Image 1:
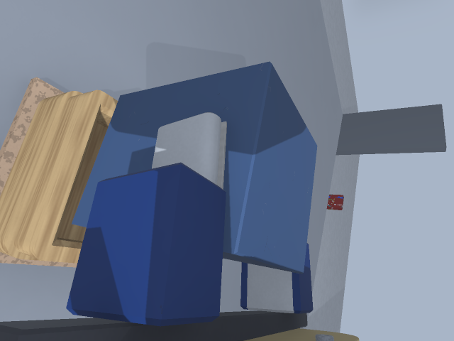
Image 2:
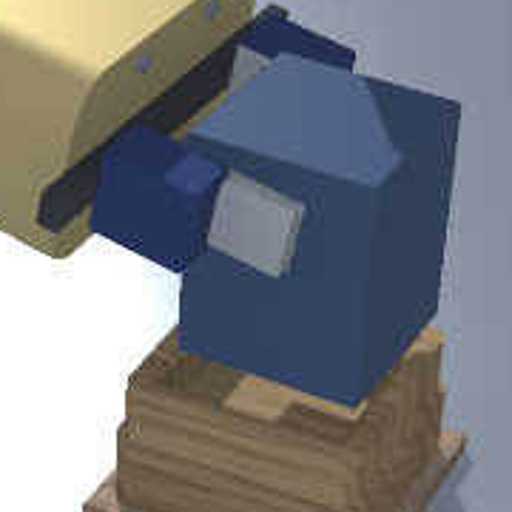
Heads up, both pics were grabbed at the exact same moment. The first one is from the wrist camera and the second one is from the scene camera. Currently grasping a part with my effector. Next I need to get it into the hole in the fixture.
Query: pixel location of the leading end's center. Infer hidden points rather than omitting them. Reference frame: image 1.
(147, 179)
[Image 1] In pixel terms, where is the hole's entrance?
(135, 189)
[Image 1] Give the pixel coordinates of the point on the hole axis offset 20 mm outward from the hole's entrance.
(168, 191)
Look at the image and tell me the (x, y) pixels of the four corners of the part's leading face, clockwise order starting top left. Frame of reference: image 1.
(119, 97), (194, 151), (169, 246), (72, 222)
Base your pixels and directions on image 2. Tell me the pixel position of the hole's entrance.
(288, 358)
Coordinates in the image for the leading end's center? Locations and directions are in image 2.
(309, 332)
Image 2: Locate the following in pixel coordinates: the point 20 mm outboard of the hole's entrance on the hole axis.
(293, 292)
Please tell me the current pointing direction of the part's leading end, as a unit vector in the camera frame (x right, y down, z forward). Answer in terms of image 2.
[-0.04, 0.82, 0.57]
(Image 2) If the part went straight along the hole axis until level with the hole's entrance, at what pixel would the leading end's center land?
(307, 358)
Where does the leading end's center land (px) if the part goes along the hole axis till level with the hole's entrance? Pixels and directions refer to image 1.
(134, 178)
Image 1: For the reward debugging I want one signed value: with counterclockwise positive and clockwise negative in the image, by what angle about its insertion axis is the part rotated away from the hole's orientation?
-2.6°
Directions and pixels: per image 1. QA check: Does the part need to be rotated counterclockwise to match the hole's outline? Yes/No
Yes
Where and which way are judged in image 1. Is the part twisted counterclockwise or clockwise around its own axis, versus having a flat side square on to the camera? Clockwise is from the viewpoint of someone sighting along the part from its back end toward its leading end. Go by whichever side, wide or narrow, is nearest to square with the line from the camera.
clockwise
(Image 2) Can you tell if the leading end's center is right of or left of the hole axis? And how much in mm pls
right, 4.9 mm
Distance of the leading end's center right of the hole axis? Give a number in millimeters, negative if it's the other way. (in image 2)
4.9
